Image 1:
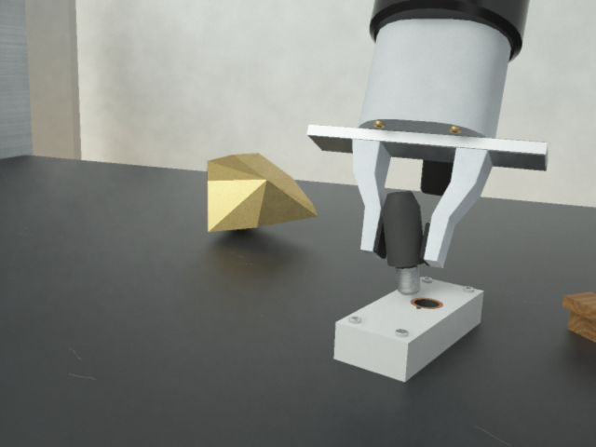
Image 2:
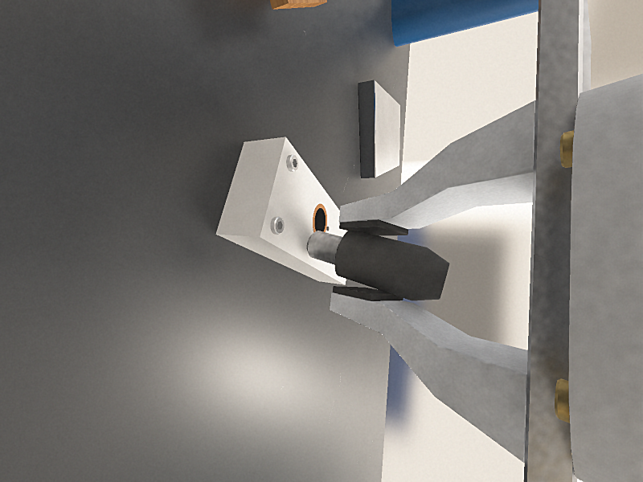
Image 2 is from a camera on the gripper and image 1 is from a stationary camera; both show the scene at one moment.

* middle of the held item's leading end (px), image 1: (409, 293)
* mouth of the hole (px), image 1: (426, 303)
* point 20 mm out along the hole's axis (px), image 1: (430, 259)
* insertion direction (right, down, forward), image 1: [-0.04, 0.97, 0.23]
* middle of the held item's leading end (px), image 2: (311, 243)
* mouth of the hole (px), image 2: (320, 221)
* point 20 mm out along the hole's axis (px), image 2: (369, 223)
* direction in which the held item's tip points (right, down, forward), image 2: [-0.86, -0.24, 0.44]
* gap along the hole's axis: 0.8 mm
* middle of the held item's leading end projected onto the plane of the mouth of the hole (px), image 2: (310, 243)
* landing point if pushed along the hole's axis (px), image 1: (409, 294)
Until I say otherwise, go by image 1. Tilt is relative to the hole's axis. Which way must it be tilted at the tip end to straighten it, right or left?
left
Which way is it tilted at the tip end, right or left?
right
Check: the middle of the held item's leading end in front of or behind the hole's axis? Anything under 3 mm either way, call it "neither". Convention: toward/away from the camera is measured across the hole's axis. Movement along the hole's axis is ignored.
behind
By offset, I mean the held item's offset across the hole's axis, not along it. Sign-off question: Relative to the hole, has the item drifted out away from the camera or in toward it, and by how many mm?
Out away from the camera, 9.0 mm
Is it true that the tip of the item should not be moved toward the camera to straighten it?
Yes
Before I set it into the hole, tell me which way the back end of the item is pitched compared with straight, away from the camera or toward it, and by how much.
Away from the camera by 4°
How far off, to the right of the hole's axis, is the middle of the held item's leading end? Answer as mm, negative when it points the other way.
-7.8
